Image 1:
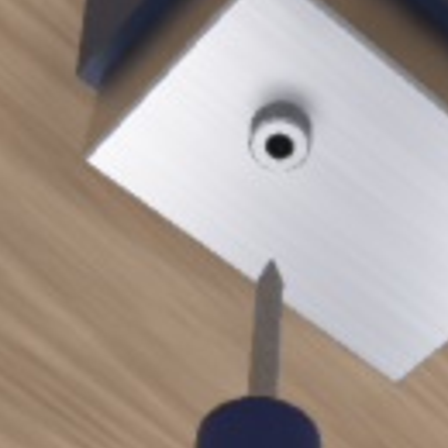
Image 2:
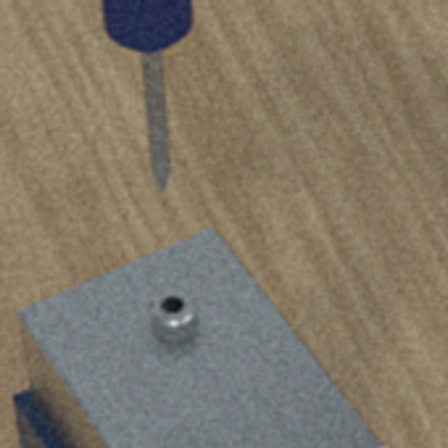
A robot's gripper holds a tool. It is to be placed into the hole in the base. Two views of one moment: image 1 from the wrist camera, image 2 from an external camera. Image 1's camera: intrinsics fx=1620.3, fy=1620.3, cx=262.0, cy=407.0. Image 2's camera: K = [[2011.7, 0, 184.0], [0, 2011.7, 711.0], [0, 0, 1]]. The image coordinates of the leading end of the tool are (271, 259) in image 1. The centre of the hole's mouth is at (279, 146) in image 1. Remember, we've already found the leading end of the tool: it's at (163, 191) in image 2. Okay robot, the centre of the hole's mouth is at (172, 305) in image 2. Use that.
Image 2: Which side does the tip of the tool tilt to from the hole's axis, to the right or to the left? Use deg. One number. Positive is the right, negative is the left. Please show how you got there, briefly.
Tip at (163, 191)
20 mm back along its center line: (152, 70)
If it were straight, that would be at (152, 70)
The difference has a component of 0.0 px to the right
At about 8.13 px/mm, that's 0.0 / 8.13 = 0.0 mm
Its back end leans asin(0.0 / 20) = 0° that way
Answer: 0
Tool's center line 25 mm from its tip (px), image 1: (259, 425)
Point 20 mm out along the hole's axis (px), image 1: (272, 251)
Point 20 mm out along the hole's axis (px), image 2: (163, 199)
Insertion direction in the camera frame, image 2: [0.05, 0.53, 0.85]
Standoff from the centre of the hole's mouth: 21.4 mm
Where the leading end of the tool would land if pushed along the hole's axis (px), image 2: (172, 305)
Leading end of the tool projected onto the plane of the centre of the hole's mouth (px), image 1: (279, 146)
